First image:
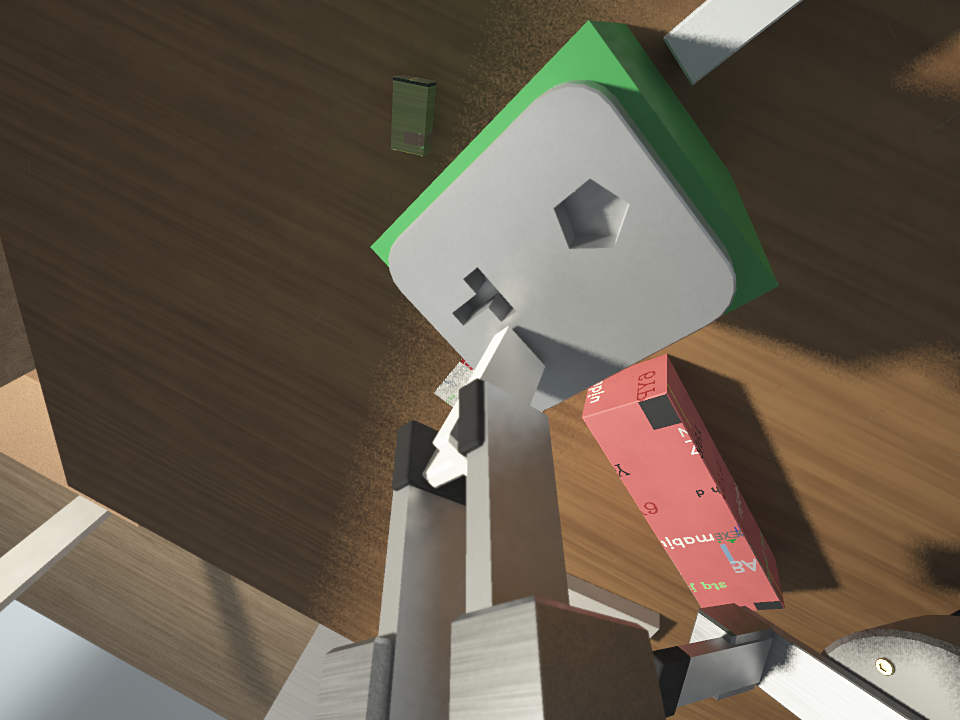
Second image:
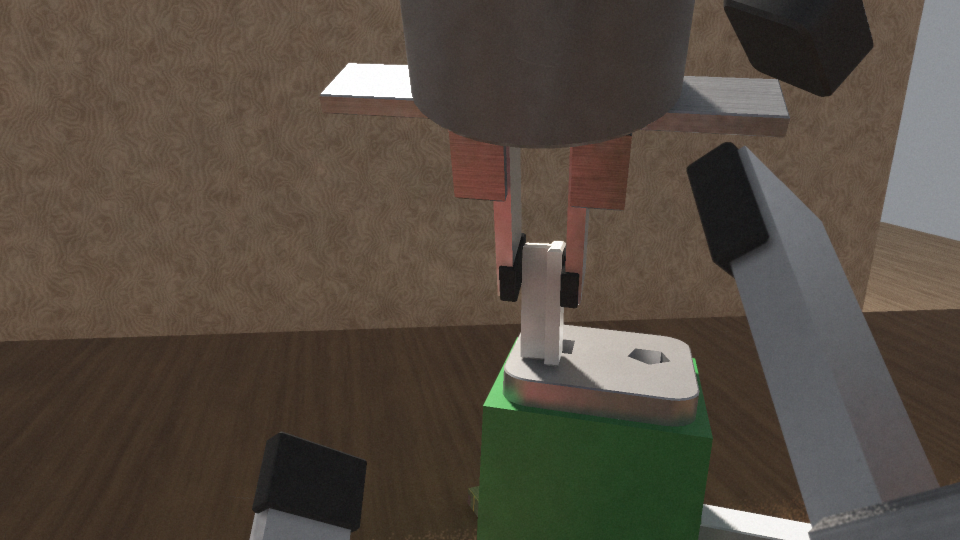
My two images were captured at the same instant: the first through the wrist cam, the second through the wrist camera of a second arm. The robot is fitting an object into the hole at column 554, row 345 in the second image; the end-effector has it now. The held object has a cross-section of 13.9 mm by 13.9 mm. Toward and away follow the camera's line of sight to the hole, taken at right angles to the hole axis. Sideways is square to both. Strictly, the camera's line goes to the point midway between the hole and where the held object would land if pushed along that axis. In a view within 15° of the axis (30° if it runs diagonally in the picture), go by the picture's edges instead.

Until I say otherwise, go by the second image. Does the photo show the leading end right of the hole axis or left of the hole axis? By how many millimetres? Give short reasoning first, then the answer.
Leading end at (540, 358), hole at (554, 345)
Gap along the axis ≈ 0.4 mm
Pushed straight in, it lands at (540, 359)
Its miss has a component of 12.8 px left
Scale that way ≈ 2.75 px/mm
Offset = 12.8 / 2.75 = 4.7 mm
Final answer: Left, 4.7 mm

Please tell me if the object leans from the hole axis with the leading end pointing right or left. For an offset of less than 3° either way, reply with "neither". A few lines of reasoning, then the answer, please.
Leading end at (540, 358)
30 mm back along its center line: (542, 276)
If it were straight, that would be at (546, 276)
The difference has a component of 3.5 px left
At about 2.93 px/mm, that's 3.5 / 2.93 = 1.2 mm
Its rear end leans asin(1.2 / 30) = 2° that way, so its leading end points right
Final answer: neither

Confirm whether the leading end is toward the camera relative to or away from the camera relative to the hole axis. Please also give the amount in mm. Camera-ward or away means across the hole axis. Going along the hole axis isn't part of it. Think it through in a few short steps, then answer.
The second image: leading end at (540, 358), hole at (554, 345)
The first image: leading end at (508, 357), hole at (476, 304)
Let g be the gap along the axis, d the offset away from the second image's camera, and s the offset to the right in the second image
s ≈ -4.6 mm
In the second image it looks -5.1 mm out along the axis: 0.93 g + 0.36 d = -5.1
In the first image it looks 14.2 mm across the axis (right is positive): -0.98 d + 0.17 s = 14.2
Solving: g = 0.4 mm, d = -15.3 mm
Final answer: Toward, 15.3 mm
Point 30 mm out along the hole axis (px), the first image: (431, 370)
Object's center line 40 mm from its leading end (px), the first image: (451, 468)
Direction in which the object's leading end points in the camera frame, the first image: [0.33, -0.55, 0.77]
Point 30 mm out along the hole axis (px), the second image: (560, 267)
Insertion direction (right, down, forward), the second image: [-0.04, 0.97, 0.26]
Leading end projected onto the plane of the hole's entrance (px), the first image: (508, 356)

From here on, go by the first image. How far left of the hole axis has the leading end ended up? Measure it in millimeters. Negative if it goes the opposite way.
-13.4
